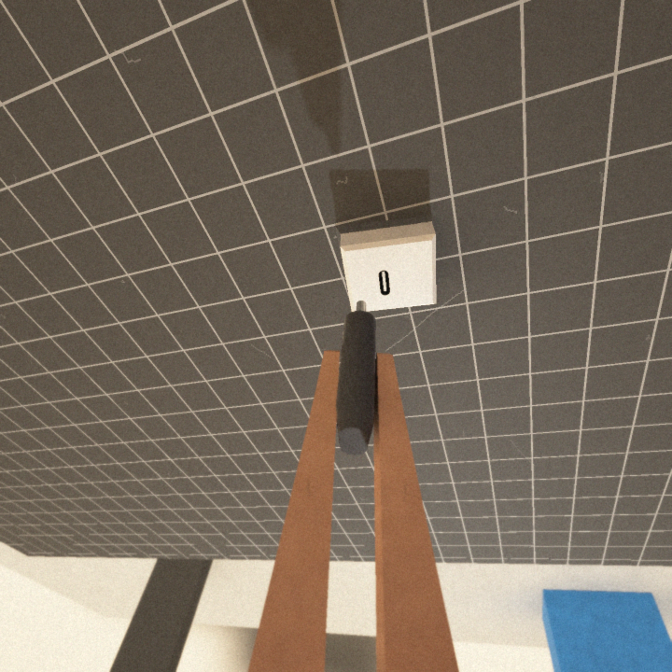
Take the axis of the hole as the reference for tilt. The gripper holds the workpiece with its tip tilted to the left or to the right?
The tip is tilted to the right.
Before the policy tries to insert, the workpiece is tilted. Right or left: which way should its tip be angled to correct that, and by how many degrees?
Left, 3.1 degrees
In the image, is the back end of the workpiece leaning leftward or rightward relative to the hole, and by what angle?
Leftward, 3.1°
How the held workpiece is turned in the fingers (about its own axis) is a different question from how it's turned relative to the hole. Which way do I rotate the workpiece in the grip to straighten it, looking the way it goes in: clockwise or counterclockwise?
clockwise
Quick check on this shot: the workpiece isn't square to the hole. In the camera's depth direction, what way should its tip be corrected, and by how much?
Away from the camera, 4.0°
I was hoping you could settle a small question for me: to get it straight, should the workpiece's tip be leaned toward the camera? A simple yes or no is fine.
No
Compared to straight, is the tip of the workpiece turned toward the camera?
Yes
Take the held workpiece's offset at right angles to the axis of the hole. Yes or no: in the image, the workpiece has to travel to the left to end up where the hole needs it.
No
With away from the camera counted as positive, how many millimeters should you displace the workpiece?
1.1 mm
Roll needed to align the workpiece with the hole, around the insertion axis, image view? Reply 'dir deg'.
ccw 7.4
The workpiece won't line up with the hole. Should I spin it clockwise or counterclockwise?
Spin it 7.4° counterclockwise.
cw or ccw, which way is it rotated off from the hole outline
cw
